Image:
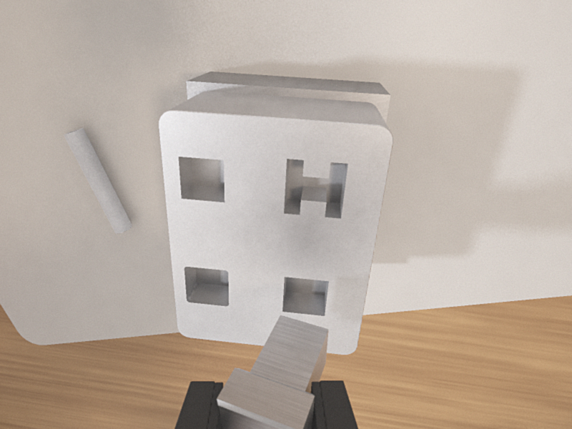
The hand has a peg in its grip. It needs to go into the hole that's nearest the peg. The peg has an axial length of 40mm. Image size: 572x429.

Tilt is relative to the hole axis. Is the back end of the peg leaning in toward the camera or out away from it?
away
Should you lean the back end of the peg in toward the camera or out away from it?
toward
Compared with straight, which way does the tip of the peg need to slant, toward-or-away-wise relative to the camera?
Away from the camera
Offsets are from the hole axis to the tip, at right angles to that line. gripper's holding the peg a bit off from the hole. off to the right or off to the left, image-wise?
to the right
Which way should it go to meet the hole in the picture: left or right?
Left
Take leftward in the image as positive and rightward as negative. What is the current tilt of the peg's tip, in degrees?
-15°
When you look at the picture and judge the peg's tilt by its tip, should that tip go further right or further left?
The tip should go further left.
